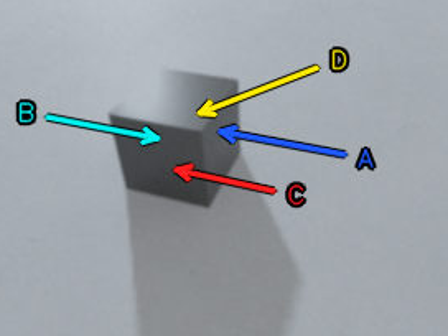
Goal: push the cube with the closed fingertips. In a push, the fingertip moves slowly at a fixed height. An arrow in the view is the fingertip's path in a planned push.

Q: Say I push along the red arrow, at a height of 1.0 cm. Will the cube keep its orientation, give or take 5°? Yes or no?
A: No
